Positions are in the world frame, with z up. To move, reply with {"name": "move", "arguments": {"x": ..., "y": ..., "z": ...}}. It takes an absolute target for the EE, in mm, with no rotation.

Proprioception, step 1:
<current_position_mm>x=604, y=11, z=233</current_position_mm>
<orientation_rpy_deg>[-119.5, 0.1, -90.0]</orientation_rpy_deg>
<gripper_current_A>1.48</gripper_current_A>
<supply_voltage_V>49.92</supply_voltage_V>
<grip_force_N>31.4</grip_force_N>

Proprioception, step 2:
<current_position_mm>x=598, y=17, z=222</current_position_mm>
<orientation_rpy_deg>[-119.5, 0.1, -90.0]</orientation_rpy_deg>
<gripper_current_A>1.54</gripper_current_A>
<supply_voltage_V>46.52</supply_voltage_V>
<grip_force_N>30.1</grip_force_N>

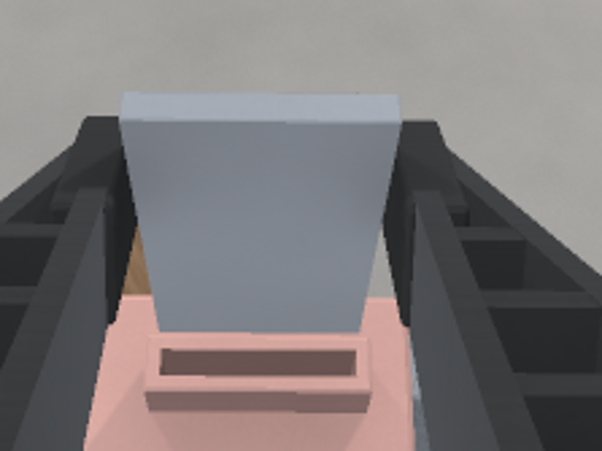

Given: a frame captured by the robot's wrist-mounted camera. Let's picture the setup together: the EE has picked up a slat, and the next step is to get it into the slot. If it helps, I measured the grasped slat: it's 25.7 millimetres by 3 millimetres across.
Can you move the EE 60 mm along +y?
{"name": "move", "arguments": {"x": 598, "y": 77, "z": 222}}
